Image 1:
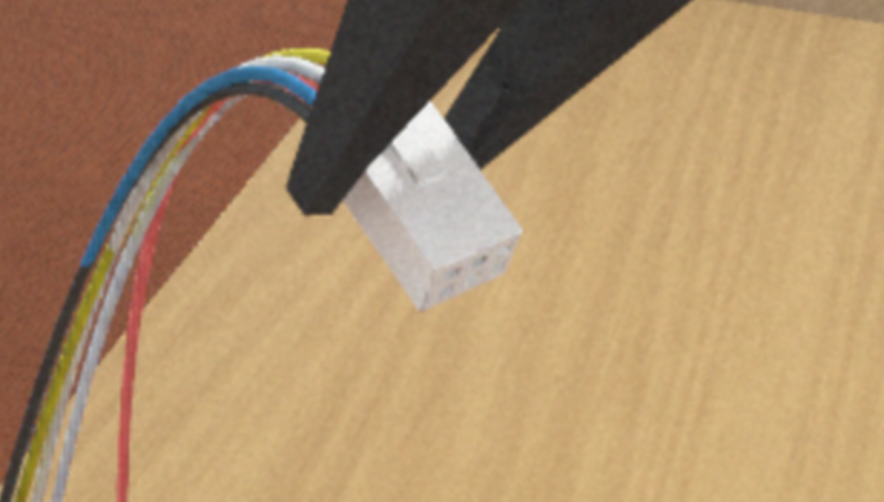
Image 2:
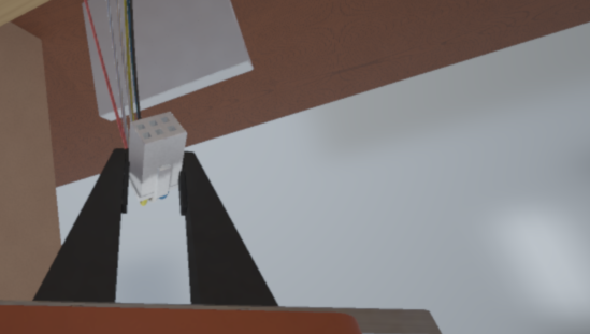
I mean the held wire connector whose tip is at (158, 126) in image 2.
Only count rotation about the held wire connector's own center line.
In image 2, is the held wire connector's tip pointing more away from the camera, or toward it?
Toward
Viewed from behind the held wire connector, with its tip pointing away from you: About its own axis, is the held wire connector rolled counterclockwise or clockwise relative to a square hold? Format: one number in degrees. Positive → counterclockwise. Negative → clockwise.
-26
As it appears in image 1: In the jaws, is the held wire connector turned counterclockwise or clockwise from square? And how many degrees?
26 deg counterclockwise
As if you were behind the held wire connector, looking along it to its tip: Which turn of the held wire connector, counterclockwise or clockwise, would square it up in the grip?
Counterclockwise
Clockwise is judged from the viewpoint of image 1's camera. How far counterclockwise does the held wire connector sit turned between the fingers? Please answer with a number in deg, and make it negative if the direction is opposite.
26
